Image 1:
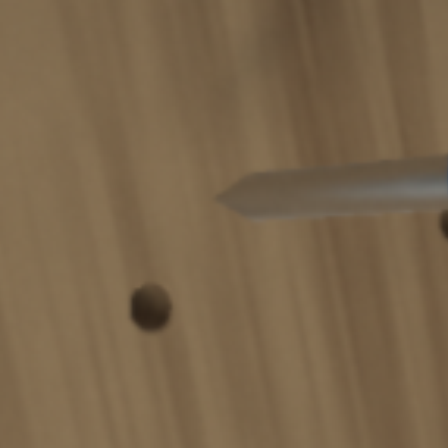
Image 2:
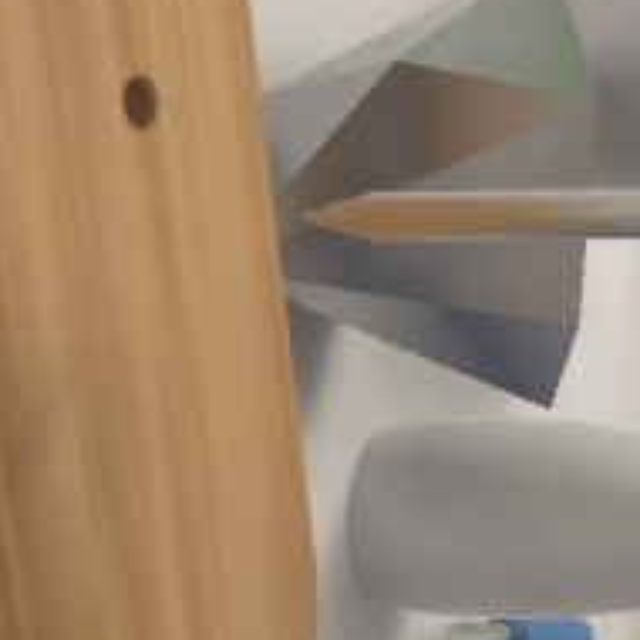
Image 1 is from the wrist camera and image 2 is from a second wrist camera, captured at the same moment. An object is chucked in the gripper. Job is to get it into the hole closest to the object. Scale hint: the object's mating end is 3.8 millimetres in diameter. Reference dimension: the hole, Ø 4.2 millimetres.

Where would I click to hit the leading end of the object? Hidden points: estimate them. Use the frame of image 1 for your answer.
(217, 199)
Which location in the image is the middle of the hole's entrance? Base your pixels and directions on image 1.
(152, 306)
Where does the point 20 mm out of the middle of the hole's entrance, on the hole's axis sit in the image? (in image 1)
(278, 309)
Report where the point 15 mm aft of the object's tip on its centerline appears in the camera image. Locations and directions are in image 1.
(324, 191)
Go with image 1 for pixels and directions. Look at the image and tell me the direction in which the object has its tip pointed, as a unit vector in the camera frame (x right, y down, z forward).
[-0.65, 0.00, 0.76]
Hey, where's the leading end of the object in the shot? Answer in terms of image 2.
(305, 217)
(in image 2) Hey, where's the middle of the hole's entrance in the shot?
(142, 103)
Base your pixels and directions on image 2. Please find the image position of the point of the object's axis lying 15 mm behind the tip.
(490, 215)
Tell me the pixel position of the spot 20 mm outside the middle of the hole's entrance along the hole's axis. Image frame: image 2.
(385, 99)
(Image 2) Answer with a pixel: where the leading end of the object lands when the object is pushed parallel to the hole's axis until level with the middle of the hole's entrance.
(151, 218)
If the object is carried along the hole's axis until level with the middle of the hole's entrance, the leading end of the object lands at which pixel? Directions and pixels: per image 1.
(140, 205)
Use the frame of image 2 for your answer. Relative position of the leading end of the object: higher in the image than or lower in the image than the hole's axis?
Lower
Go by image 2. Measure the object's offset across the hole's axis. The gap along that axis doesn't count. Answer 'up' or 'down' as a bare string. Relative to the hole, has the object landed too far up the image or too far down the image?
down
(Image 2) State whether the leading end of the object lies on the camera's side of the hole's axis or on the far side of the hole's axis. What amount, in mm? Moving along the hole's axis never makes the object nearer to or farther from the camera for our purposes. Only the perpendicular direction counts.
0 mm
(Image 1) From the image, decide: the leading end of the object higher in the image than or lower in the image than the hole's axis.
Higher
